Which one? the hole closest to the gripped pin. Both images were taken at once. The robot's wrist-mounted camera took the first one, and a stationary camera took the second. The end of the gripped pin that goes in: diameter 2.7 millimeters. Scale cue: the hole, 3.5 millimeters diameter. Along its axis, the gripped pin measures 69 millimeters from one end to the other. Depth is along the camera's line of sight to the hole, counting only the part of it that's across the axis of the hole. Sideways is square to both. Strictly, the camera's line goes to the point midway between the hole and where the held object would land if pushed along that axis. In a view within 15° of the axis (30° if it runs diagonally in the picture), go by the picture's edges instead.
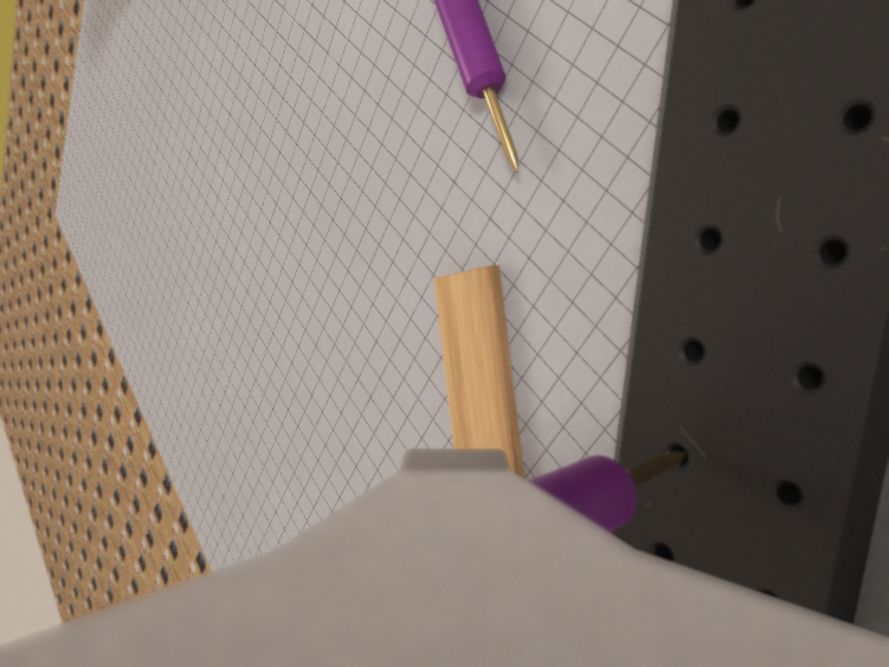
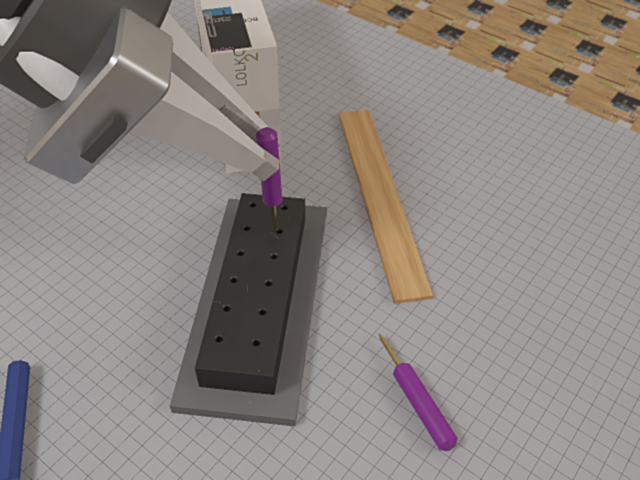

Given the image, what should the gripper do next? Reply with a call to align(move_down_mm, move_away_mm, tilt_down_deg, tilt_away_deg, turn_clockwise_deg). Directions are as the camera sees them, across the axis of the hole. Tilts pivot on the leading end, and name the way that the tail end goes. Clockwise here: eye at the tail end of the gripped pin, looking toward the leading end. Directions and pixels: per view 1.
align(-0.1, 2.3, -2, 1, 0)

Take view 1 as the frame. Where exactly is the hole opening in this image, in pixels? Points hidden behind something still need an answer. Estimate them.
(676, 456)

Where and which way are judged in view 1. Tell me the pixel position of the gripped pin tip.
(684, 453)

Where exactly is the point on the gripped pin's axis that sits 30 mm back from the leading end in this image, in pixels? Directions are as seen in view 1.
(579, 502)

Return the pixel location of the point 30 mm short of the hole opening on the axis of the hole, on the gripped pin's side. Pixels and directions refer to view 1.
(567, 500)

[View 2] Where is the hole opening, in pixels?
(279, 231)

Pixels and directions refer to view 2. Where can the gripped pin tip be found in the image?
(275, 231)

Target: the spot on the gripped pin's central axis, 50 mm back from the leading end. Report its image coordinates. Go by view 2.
(269, 162)

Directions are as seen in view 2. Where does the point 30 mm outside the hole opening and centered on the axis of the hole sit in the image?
(277, 192)

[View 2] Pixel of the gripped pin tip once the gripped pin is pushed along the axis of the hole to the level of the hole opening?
(275, 232)

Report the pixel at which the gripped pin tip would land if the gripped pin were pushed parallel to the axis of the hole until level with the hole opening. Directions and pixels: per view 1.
(687, 452)

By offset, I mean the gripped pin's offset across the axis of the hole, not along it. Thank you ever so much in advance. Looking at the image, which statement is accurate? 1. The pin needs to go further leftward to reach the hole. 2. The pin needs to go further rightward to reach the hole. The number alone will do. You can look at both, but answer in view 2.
2

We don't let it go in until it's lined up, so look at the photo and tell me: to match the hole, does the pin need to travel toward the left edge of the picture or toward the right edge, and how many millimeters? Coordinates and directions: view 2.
Toward the right edge, 2.0 mm
